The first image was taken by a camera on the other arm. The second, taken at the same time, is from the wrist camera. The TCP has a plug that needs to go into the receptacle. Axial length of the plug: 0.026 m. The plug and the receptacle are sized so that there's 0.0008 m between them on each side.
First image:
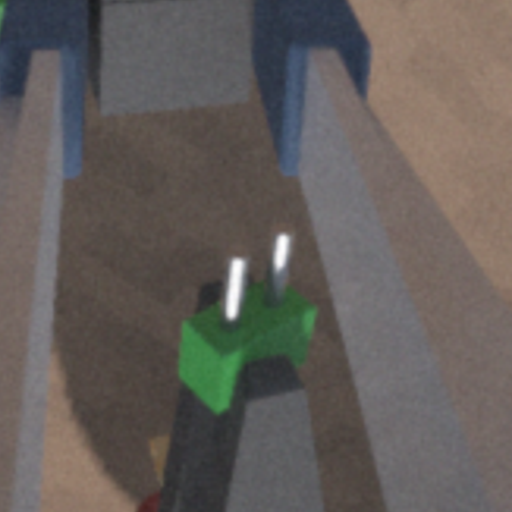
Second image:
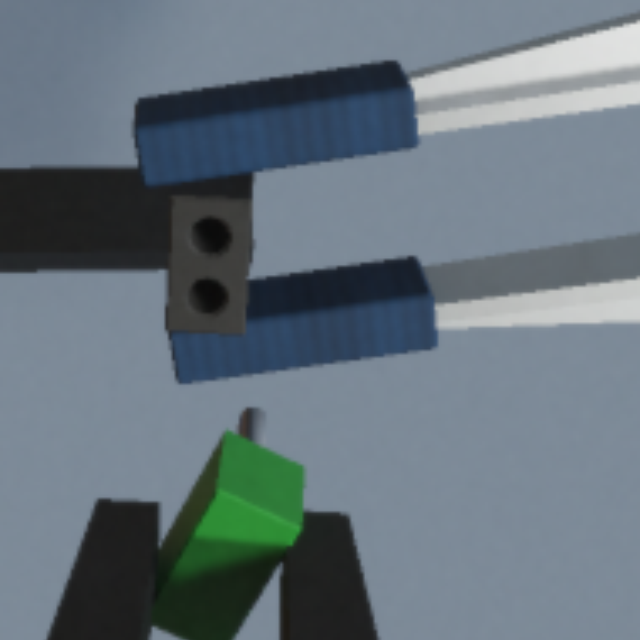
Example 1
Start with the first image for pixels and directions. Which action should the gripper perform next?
Swing the plug's back end 2° nearer to the camera, pivoting on its tip. Turn it 23° anticlockwise, as seen from its back end. Move the plug 13.6 mm to the left. Then push it straight in.

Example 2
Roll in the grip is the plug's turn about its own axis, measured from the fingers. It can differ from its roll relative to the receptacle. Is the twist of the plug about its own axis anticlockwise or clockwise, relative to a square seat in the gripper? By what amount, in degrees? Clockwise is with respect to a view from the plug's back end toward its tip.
Clockwise, 23°
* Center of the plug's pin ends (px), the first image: (261, 240)
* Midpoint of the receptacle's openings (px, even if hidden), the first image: (165, 89)
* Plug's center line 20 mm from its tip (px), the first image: (246, 343)
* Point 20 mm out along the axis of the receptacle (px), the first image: (160, 218)
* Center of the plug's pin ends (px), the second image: (237, 447)
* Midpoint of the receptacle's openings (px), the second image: (207, 267)
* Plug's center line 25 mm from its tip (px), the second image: (220, 569)
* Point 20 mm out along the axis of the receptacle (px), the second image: (201, 334)
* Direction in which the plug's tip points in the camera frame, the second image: [0.09, -0.38, 0.92]
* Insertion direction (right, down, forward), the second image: [0.04, -0.39, 0.92]
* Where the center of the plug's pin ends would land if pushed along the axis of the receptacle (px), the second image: (240, 363)
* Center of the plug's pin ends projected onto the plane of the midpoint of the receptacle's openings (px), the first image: (276, 98)
